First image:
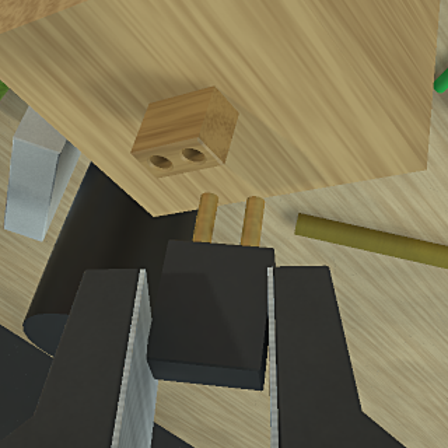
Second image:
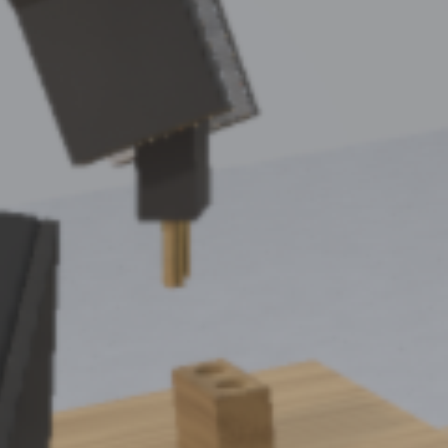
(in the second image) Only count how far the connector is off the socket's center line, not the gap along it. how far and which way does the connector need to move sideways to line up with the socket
5.1 mm right
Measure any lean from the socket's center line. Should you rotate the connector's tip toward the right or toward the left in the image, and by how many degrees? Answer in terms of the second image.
Toward the right, 3°
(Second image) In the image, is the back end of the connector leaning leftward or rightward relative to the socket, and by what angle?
Rightward, 3°
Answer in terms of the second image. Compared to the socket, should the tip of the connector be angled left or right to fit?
Right.
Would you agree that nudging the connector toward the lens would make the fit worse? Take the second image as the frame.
No
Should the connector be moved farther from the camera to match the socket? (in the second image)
No
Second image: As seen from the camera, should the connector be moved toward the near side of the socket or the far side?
near
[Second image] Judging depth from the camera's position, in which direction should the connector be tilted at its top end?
Toward the camera's position
